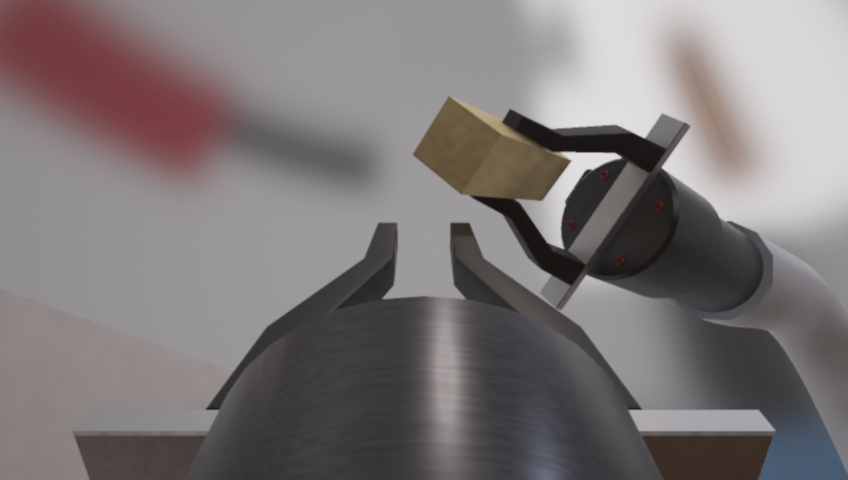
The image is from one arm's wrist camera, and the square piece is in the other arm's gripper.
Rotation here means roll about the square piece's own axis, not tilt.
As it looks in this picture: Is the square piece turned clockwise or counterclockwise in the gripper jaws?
Clockwise
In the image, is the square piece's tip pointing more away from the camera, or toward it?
Toward
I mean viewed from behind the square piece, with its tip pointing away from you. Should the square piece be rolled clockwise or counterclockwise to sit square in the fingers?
Clockwise
